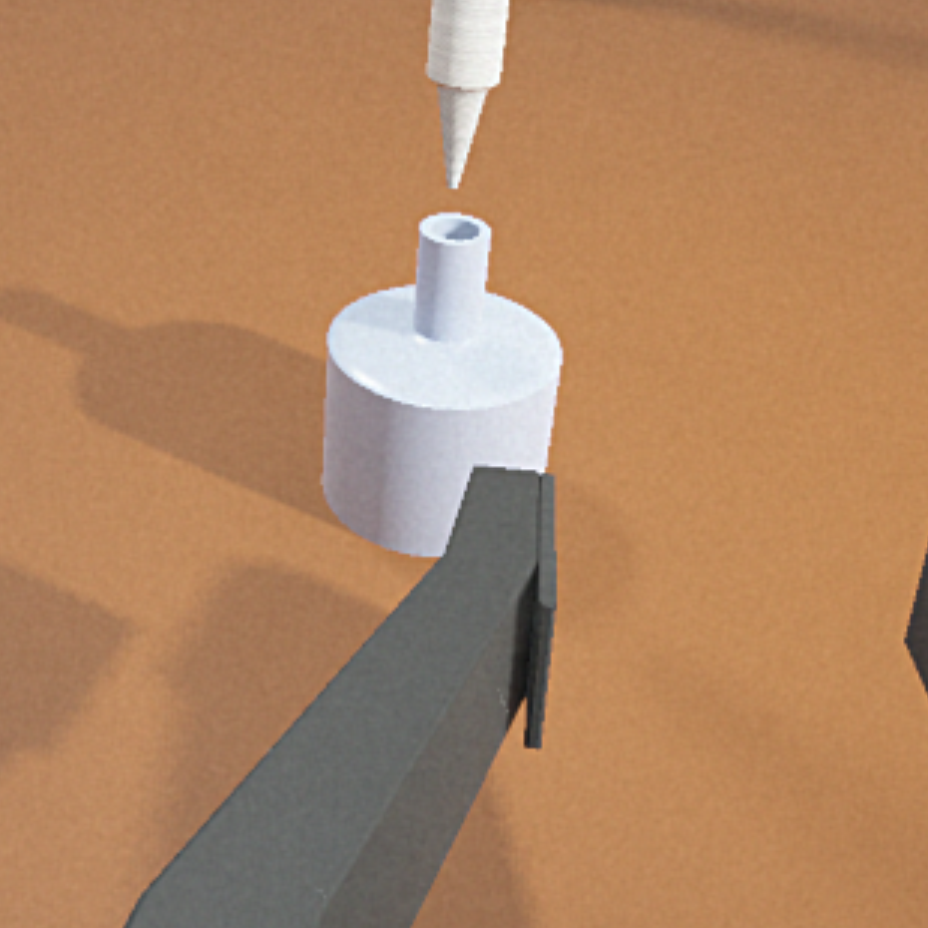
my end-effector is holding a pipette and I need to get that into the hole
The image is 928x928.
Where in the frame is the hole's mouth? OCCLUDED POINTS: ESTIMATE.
(455, 229)
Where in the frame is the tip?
(452, 187)
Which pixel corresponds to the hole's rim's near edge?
(454, 240)
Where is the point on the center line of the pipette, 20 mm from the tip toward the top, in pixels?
(463, 72)
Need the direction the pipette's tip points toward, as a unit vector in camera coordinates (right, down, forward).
[-0.08, 0.89, 0.44]
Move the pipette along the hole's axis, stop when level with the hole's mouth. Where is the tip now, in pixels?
(447, 239)
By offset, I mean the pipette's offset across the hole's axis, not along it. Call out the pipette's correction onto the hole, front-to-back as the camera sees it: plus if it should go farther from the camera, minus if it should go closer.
+5 mm
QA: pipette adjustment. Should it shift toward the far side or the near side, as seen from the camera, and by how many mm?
Far side, 5 mm
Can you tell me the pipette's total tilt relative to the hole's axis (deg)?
0.6
